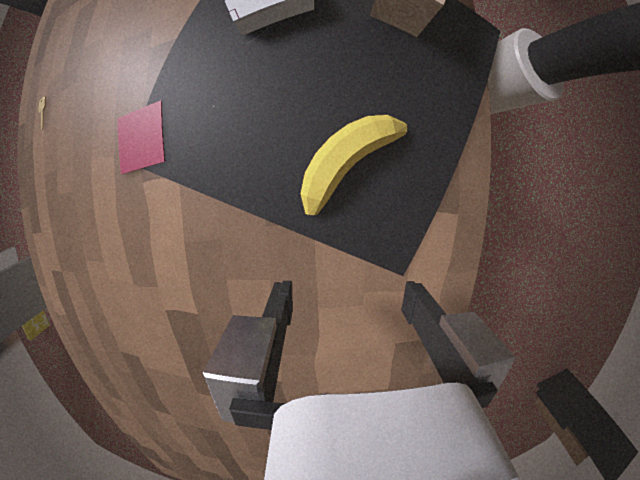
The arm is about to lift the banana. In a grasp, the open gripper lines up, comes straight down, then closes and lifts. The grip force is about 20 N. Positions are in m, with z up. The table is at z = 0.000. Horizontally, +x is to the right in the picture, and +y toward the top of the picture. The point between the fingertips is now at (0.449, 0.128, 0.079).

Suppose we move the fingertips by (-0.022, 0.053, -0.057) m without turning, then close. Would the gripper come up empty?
Yes.
